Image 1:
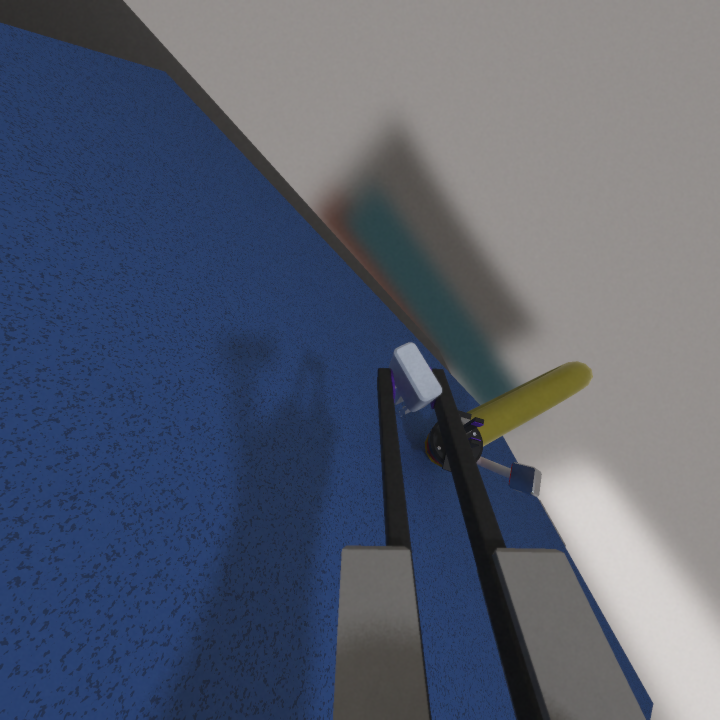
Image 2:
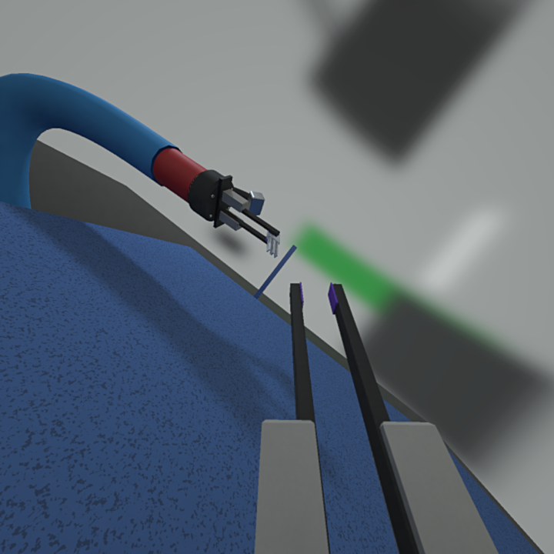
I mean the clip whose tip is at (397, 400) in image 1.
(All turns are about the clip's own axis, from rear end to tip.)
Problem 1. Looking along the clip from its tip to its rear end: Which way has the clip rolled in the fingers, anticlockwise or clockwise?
clockwise
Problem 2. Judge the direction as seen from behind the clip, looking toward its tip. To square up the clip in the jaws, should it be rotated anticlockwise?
no
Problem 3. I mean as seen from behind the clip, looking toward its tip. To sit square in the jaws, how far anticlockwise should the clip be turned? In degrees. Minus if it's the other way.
-27
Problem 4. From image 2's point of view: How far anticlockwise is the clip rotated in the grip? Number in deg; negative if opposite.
-27
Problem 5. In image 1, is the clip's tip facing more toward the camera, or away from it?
away
